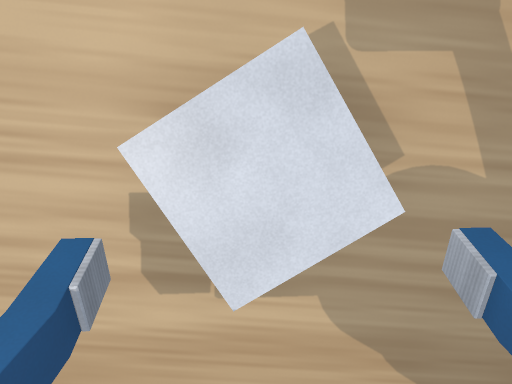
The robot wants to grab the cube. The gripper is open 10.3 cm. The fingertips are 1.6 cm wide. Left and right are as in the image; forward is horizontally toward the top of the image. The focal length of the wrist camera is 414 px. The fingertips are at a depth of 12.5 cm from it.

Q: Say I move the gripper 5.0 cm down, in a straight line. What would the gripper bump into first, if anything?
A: The table

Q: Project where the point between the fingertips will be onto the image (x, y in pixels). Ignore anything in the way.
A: [268, 208]

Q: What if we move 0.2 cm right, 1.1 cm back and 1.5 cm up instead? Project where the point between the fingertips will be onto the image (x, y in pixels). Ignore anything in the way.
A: [288, 311]

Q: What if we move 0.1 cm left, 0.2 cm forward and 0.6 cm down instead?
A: [273, 240]

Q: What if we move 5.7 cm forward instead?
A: [281, 57]
